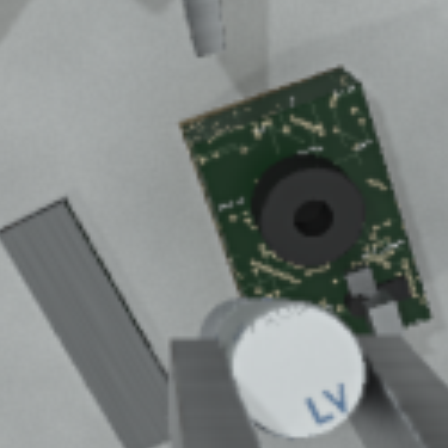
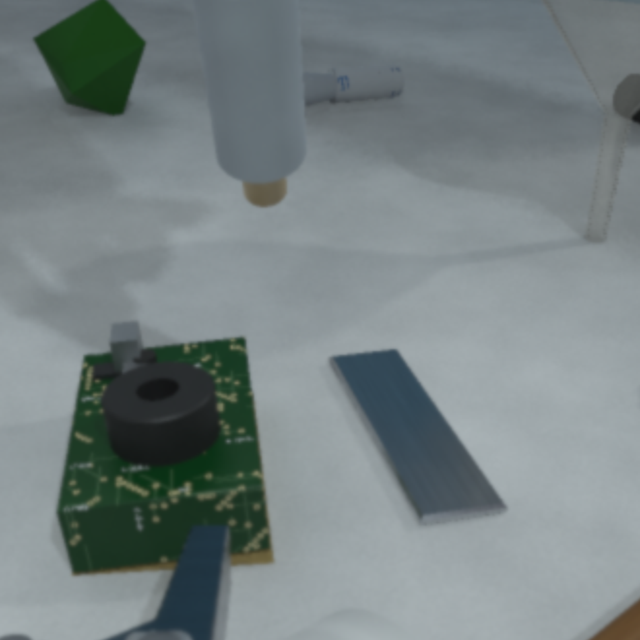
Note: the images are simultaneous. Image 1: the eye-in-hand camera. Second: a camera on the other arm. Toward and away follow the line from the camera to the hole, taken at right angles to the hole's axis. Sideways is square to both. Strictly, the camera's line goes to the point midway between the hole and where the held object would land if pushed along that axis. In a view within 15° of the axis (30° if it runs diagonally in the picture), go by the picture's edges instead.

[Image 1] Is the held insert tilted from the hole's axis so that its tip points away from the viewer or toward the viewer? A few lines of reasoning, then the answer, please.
If it were straight, the held insert would be seen about 27° from end-on
It's seen about 5° from end-on
Its back end leans 27 - 5 = 22° toward the viewer, so its tip points away from the viewer
=> away
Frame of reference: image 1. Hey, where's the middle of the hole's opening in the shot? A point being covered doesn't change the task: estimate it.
x=313, y=218
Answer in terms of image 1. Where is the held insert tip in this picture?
x=238, y=338
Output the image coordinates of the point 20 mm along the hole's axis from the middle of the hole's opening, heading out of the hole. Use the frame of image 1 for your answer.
x=343, y=259
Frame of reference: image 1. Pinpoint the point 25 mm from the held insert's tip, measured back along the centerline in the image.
x=251, y=346
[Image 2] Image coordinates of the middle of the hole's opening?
x=157, y=389
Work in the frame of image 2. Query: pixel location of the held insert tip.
x=265, y=192
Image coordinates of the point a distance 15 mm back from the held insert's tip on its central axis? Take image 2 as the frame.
x=257, y=111
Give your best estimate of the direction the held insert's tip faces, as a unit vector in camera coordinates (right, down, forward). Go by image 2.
[0.05, 0.55, 0.83]
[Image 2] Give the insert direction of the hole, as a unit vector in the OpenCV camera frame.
[0.08, 0.84, 0.54]
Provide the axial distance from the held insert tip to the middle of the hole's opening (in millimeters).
31.2
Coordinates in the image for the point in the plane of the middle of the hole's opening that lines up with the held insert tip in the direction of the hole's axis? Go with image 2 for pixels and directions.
x=282, y=370
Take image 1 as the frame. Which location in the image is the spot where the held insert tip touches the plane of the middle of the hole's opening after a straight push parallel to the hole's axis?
x=205, y=266
